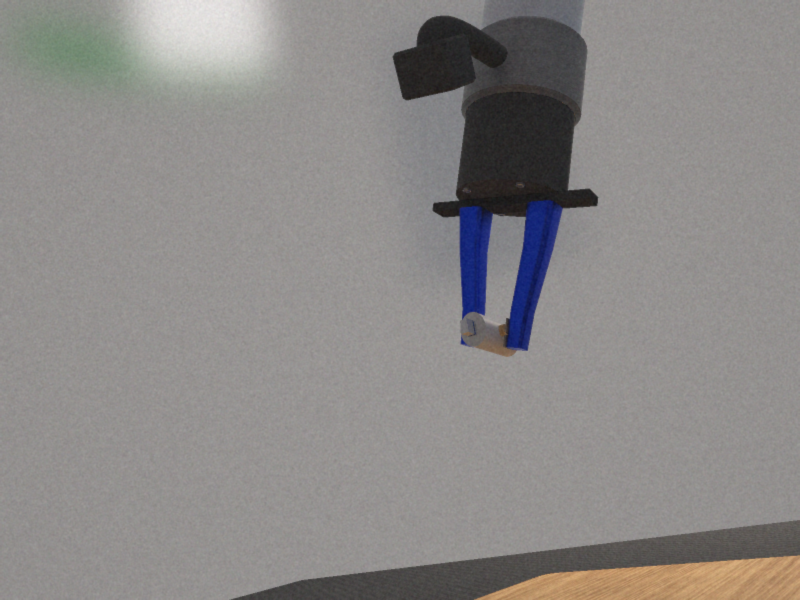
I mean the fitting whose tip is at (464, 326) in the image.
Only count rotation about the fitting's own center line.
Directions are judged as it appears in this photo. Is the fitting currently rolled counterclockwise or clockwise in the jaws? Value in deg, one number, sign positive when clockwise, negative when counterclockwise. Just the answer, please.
-19
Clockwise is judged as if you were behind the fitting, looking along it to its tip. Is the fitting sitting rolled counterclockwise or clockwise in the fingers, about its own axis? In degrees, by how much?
Clockwise, 19°
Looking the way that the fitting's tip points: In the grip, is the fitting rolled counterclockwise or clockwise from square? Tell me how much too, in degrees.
Clockwise, 19°
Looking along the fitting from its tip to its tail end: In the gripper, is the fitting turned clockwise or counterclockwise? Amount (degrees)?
Counterclockwise, 19°
